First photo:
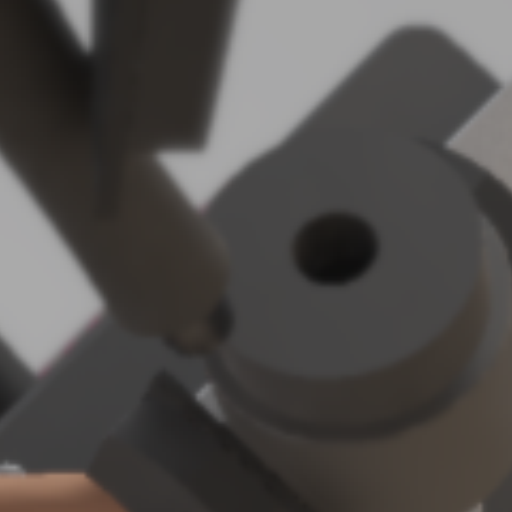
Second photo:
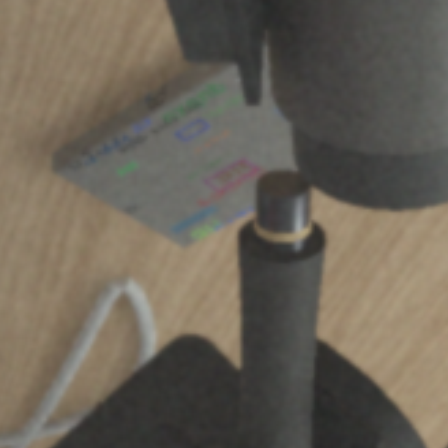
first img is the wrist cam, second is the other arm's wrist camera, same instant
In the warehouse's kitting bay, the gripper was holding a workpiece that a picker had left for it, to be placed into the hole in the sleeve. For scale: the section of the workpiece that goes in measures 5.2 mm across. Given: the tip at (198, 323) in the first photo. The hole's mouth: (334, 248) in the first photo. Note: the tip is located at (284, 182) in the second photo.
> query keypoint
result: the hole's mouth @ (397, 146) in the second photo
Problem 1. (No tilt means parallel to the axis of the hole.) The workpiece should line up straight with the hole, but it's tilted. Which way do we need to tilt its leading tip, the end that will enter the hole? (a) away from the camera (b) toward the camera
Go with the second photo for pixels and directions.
b
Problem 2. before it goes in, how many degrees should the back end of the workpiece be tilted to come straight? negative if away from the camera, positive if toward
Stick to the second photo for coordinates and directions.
-6.1°
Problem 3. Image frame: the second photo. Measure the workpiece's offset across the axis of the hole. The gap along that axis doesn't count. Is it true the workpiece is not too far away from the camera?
Yes
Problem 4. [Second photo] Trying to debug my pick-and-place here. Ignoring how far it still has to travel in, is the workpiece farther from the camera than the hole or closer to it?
Closer
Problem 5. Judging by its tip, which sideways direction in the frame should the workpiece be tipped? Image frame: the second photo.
Left
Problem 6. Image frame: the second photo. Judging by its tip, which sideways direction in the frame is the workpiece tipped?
Right
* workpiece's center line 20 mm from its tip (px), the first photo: (81, 159)
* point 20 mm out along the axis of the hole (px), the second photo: (399, 304)
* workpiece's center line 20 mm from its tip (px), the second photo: (277, 352)
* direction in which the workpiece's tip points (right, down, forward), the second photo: [0.09, -0.86, -0.50]
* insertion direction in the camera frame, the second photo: [0.01, -0.80, -0.60]
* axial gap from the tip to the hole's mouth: 3 mm
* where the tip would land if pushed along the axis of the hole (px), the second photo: (282, 159)
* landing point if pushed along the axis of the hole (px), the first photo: (206, 343)
